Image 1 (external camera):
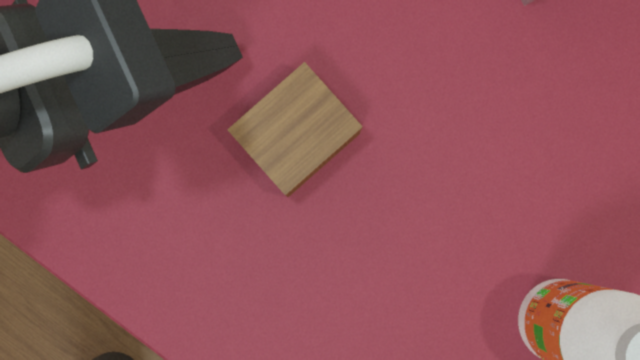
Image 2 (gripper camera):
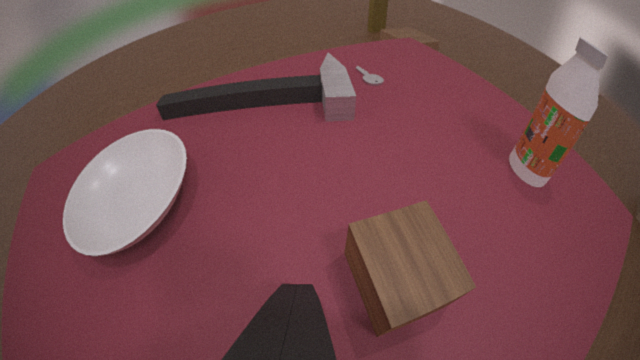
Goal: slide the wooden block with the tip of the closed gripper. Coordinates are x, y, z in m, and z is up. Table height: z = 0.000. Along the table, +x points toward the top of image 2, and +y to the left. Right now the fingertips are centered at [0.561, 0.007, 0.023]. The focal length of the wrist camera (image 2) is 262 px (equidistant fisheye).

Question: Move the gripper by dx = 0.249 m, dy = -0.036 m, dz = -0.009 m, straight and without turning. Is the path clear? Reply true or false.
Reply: false
